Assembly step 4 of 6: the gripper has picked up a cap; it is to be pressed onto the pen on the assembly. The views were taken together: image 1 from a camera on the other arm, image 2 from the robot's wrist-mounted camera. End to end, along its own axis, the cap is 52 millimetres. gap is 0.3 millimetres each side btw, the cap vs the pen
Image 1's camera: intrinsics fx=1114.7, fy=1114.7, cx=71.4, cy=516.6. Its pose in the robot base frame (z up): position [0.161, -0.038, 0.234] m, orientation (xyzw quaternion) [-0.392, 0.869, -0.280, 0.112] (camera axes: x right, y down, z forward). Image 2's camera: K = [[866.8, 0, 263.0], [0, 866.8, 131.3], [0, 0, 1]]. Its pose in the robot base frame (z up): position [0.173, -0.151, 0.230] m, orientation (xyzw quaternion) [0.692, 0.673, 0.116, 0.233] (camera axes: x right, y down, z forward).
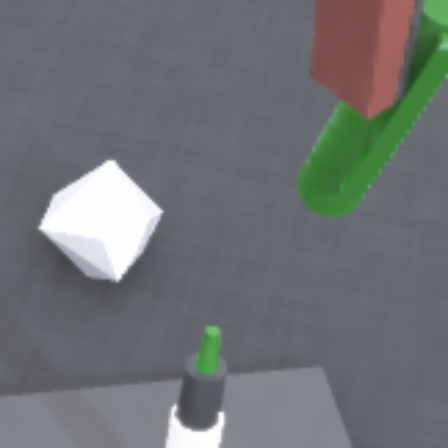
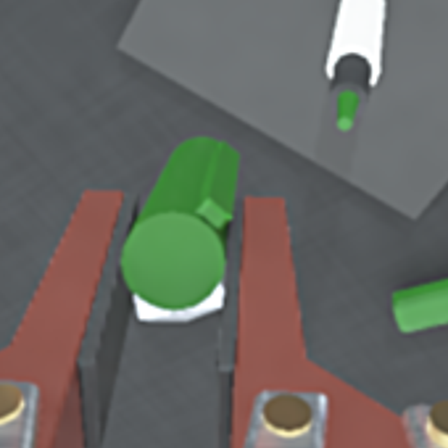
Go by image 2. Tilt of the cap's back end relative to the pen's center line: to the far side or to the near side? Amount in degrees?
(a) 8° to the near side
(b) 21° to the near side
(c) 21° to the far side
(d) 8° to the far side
b
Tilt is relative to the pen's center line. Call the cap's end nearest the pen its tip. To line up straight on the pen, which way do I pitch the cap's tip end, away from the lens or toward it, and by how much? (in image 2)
Toward the lens, 21°
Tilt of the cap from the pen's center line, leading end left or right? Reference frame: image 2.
Left
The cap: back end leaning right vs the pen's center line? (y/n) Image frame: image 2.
Yes
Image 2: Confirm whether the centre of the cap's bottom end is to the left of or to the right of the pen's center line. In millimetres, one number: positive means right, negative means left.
-23.3
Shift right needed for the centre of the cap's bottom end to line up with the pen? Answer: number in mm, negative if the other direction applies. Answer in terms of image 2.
23.3
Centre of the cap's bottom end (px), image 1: (328, 188)
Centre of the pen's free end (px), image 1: (213, 330)
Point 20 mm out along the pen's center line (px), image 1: (227, 251)
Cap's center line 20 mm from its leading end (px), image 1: (368, 124)
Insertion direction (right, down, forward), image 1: [-0.02, 0.57, 0.82]
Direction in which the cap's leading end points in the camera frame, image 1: [-0.11, 0.24, 0.96]
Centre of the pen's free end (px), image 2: (344, 123)
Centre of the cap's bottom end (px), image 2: (202, 170)
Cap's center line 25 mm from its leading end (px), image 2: (191, 205)
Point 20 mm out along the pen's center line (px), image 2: (336, 176)
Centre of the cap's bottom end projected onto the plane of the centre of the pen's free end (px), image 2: (227, 110)
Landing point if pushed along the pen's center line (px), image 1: (304, 283)
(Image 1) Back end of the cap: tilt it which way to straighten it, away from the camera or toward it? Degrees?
Away from the camera, 19°
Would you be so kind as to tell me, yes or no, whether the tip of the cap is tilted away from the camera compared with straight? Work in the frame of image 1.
Yes
